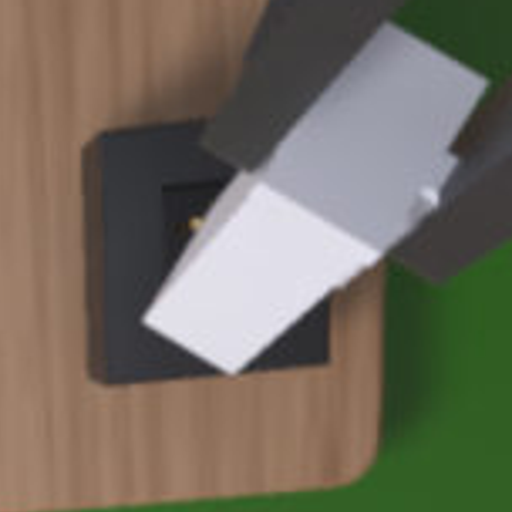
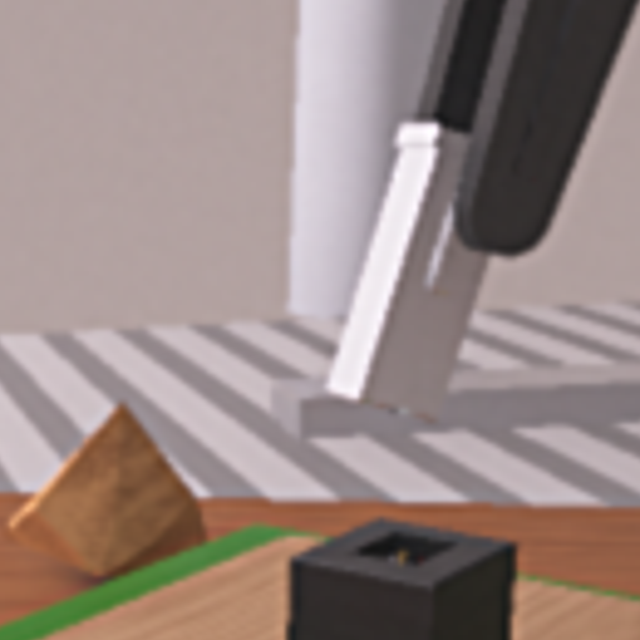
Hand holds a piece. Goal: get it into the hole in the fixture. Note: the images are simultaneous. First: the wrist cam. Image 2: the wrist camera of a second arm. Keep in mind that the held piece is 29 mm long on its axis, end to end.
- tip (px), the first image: [222, 290]
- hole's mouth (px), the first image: [216, 248]
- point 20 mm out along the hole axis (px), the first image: [260, 240]
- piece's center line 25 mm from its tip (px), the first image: [348, 158]
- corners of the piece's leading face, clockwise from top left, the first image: [213, 205], [302, 259], [231, 375], [141, 322]
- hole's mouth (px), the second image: [404, 548]
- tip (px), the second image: [381, 406]
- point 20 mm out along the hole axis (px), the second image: [413, 371]
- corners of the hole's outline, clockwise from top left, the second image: [348, 552], [394, 531], [460, 543], [415, 565]
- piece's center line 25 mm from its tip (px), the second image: [454, 178]
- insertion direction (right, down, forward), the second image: [0.03, 0.95, 0.30]
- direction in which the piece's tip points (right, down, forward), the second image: [-0.26, 0.95, 0.19]
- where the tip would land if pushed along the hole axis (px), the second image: [374, 551]
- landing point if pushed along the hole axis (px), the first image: [190, 292]

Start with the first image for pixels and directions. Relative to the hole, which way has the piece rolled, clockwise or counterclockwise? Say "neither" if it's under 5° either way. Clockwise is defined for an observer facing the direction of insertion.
clockwise

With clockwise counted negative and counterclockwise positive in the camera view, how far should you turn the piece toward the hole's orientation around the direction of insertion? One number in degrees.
+35.7°

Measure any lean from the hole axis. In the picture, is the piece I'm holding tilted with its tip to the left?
Yes

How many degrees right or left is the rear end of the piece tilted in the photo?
6.5° right.

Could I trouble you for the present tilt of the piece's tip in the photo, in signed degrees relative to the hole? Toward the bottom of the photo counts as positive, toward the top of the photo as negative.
+16.6°

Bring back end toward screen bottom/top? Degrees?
Toward screen bottom, 16.6°

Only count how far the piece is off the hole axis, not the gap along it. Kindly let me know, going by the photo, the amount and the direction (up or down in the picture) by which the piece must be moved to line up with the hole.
Up, 3.3 mm

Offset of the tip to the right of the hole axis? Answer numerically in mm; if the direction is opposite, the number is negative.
-1.7

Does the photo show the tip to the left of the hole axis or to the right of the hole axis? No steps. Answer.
left

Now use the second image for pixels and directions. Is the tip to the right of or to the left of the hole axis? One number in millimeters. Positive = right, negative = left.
-3.3

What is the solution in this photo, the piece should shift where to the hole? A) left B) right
B
